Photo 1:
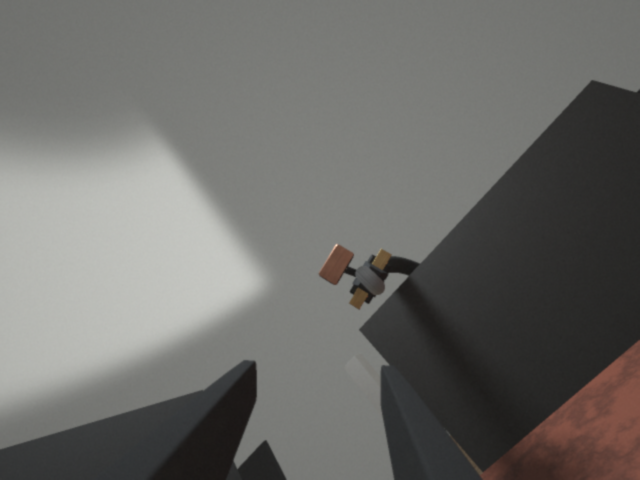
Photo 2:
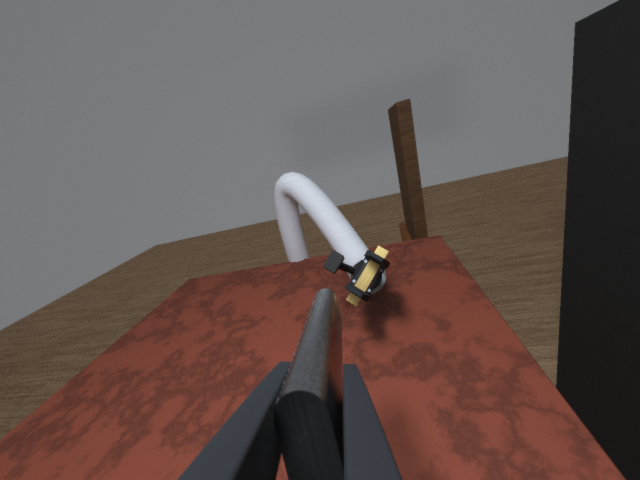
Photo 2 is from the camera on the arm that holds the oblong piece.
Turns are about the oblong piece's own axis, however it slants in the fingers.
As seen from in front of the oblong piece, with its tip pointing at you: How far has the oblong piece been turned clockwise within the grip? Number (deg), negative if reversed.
14
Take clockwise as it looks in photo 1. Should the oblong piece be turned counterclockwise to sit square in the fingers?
Yes
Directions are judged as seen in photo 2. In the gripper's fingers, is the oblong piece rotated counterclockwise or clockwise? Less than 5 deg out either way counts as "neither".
Counterclockwise
